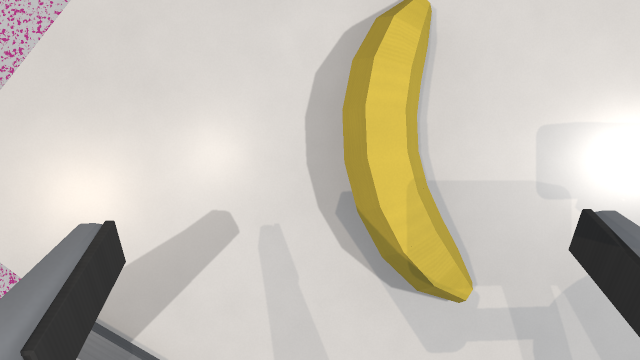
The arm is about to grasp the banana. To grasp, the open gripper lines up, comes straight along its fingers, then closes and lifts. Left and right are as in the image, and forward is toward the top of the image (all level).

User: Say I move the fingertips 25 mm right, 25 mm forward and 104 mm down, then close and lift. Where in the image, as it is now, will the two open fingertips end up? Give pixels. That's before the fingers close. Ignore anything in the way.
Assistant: (268, 155) and (492, 150)

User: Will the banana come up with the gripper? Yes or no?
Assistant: Yes

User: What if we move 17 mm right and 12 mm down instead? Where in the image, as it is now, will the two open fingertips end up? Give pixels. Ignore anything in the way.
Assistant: (210, 234) and (612, 223)

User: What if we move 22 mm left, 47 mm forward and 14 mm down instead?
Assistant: (57, 48) and (460, 42)

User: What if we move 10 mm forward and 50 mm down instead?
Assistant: (182, 190) and (487, 183)

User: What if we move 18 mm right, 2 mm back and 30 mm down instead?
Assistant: (224, 233) and (572, 224)

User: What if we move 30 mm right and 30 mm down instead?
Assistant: (267, 226) and (612, 217)

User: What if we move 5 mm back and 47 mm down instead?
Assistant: (179, 238) and (491, 230)

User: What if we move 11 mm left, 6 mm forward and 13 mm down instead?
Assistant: (99, 211) and (504, 201)

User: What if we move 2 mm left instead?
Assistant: (113, 240) and (566, 229)
